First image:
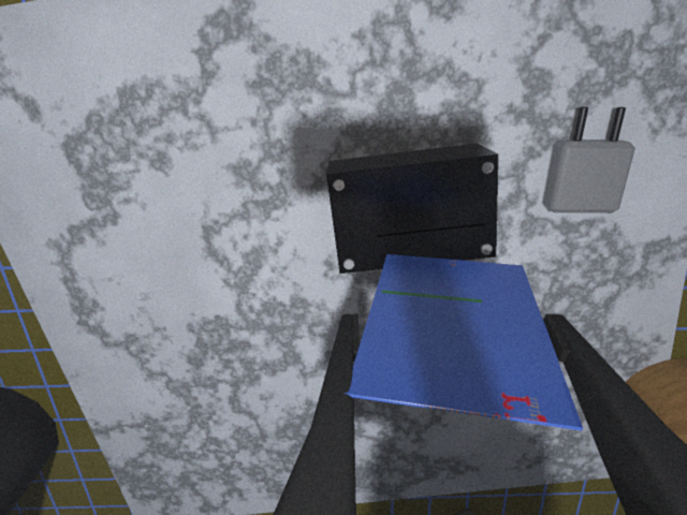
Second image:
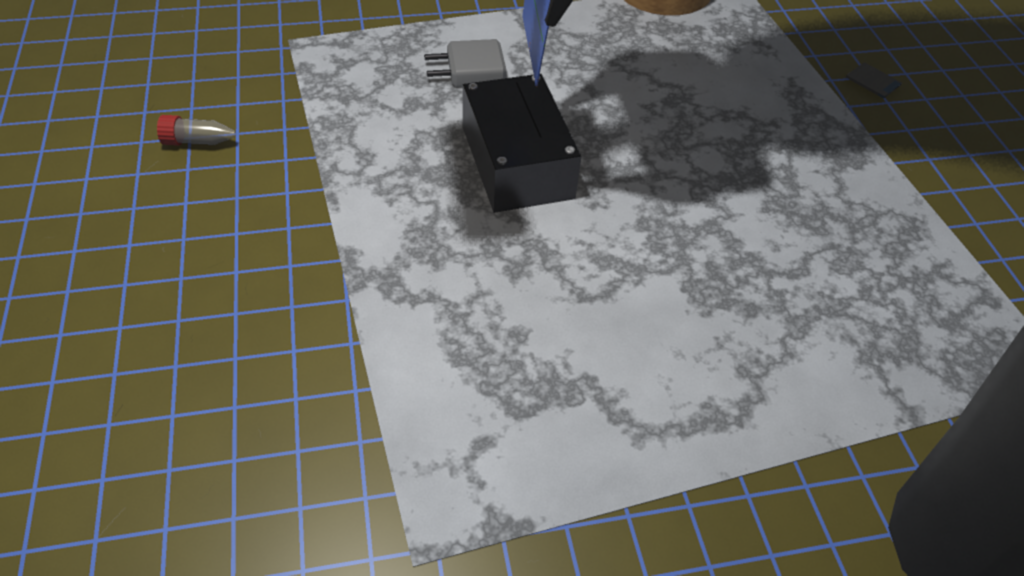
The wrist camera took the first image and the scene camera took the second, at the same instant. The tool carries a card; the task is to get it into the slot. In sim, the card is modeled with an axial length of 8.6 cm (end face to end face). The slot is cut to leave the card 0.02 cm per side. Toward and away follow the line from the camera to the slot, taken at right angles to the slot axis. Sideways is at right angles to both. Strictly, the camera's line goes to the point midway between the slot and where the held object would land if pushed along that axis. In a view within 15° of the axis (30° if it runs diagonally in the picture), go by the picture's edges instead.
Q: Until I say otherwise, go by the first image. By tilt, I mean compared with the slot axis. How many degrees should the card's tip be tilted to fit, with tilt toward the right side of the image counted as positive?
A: -11°
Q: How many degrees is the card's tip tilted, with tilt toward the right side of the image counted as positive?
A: 11°
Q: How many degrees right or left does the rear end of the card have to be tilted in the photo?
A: 11° right.
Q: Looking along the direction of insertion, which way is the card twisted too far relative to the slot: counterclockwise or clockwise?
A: clockwise
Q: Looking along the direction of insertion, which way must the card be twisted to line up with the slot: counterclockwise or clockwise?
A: counterclockwise
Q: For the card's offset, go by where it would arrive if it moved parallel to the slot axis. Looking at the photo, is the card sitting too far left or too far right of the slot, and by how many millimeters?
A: Too far right, 2.0 mm
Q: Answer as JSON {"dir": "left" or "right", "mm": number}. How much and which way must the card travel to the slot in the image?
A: {"dir": "left", "mm": 2.0}
